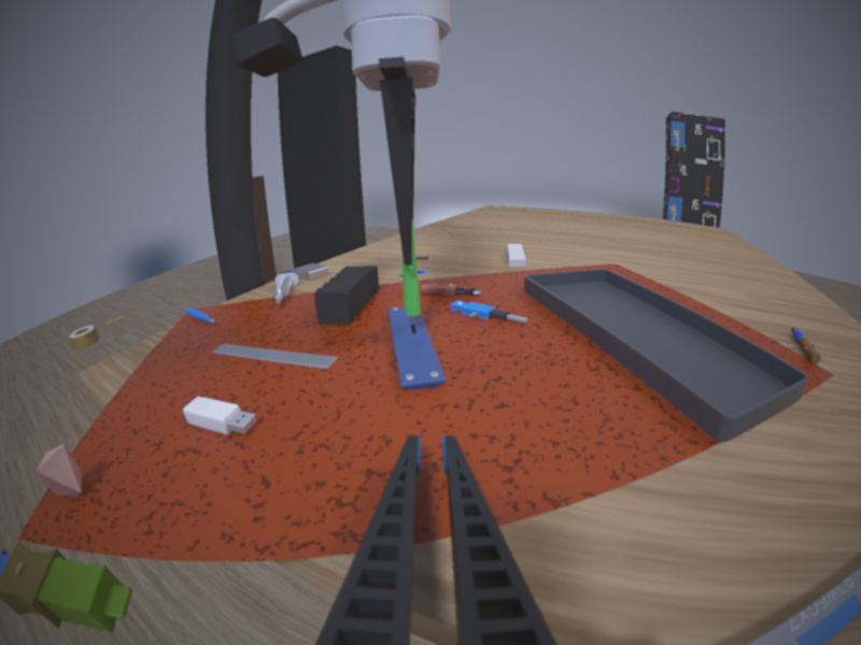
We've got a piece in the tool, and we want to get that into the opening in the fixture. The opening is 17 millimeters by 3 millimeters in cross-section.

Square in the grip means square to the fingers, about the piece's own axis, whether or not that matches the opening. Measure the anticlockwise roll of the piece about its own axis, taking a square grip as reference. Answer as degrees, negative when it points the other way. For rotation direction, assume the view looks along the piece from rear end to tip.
9

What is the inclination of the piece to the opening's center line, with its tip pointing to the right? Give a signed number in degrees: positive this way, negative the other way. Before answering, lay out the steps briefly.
Tip at (412, 318)
30 mm back along its center line: (410, 278)
If it were straight, that would be at (410, 278)
The difference has a component of 0.1 px to the left
At about 1.44 px/mm, that's 0.1 / 1.44 = 0.1 mm
Its rear end leans asin(0.1 / 30) = 0° that way
Answer: 0

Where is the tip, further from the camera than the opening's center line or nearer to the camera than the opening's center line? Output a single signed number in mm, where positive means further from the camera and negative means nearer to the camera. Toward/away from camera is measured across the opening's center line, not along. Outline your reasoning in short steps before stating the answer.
Tip at (412, 318), opening at (413, 329)
Gap along the axis ≈ 8.2 mm
Pushed straight in, it lands at (413, 329)
Its miss has a component of 0.0 px further from the camera
Scale that way ≈ 0.55 px/mm
Offset = 0.0 / 0.55 = 0.0 mm
Answer: 0.0

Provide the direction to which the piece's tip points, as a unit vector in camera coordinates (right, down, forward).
[0.04, 0.92, 0.39]

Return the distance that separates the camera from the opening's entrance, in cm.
28.6 cm

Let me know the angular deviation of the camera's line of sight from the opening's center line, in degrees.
66

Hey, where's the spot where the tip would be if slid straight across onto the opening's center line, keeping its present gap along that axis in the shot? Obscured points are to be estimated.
(412, 318)
